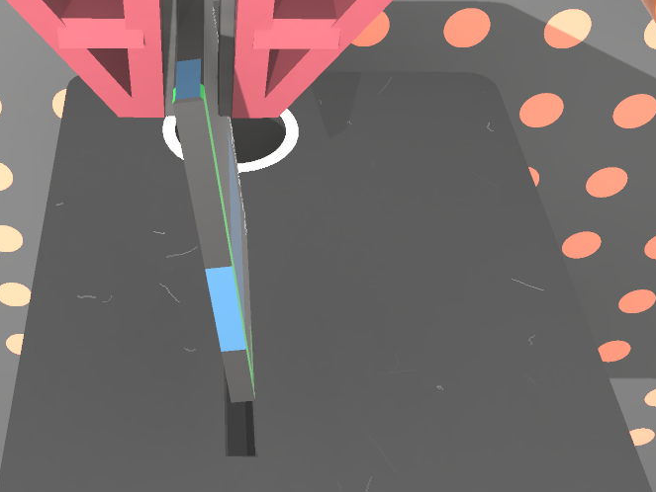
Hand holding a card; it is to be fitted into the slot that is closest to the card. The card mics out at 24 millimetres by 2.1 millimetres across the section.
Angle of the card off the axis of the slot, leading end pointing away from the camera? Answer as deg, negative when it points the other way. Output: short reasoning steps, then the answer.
If it were straight, the card would be seen about 42° from end-on
It's seen about 45° from end-on
Its tail end leans 45 - 42 = 3° further from the camera, so its leading end points nearer to the camera
=> -3
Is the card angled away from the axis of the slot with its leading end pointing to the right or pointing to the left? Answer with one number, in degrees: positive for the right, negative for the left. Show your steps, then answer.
Leading end at (239, 305)
30 mm back along its center line: (193, 35)
If it were straight, that would be at (253, 41)
The difference has a component of 59.7 px to the left
At about 13.06 px/mm, that's 59.7 / 13.06 = 4.6 mm
Its tail end leans asin(4.6 / 30) = 9° that way, so its leading end points to the right
=> 9
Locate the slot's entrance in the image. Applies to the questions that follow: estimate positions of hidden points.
(238, 352)
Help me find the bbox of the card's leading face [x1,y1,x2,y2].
[227, 224, 255, 404]
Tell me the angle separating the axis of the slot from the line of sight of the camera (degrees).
39°
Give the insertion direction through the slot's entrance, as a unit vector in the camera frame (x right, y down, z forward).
[0.00, 0.72, 0.69]
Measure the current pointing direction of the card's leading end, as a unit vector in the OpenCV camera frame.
[0.15, 0.74, 0.65]
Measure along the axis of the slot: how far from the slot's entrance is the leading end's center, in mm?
7.2 mm
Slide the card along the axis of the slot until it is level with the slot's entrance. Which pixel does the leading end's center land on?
(237, 353)
